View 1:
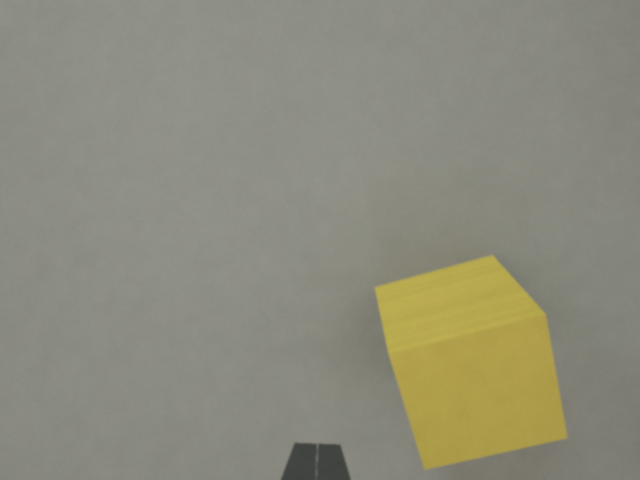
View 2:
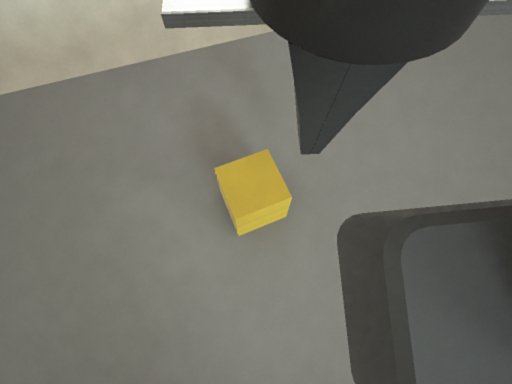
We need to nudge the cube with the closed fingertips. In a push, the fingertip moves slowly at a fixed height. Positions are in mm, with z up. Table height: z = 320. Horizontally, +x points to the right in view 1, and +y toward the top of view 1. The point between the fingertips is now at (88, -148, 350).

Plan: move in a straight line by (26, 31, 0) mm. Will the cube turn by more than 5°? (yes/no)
yes
